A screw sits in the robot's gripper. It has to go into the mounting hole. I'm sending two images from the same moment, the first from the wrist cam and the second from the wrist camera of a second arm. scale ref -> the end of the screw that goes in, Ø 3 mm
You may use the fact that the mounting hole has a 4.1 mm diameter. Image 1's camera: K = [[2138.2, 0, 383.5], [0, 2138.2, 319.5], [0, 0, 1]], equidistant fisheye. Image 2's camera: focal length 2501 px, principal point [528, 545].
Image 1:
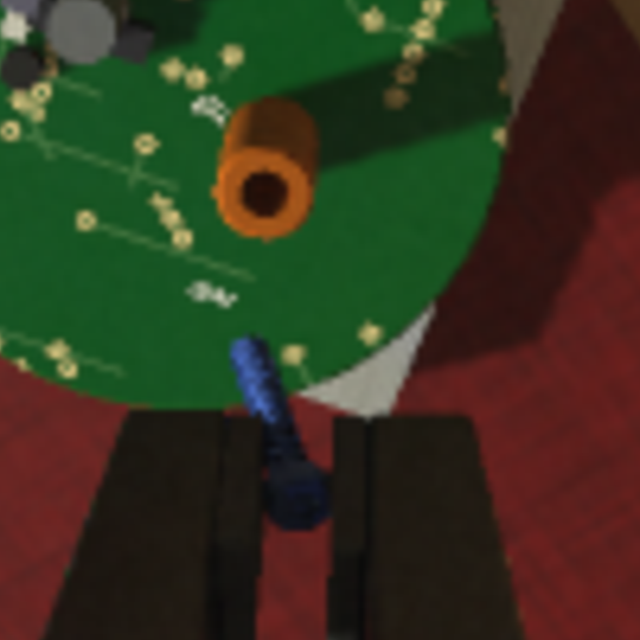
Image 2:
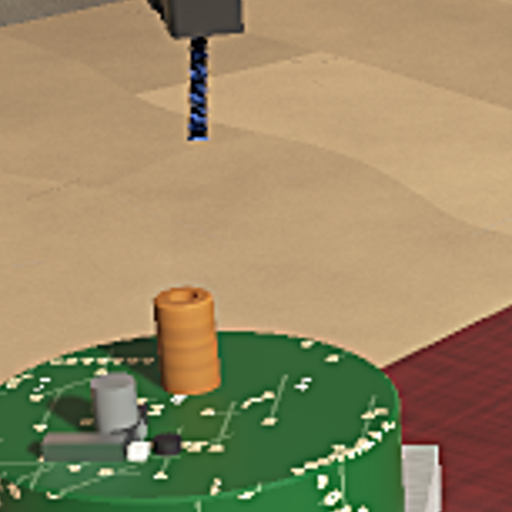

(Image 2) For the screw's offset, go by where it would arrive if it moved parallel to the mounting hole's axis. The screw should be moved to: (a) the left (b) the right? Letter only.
a
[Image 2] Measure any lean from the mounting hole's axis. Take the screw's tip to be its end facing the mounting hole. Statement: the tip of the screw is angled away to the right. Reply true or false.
false
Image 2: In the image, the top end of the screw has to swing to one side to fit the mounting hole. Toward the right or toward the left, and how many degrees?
Toward the left, 6°
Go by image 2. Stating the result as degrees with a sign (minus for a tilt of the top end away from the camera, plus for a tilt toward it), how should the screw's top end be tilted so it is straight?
+14°
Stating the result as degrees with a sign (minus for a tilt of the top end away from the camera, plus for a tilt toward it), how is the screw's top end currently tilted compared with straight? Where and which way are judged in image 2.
-14°
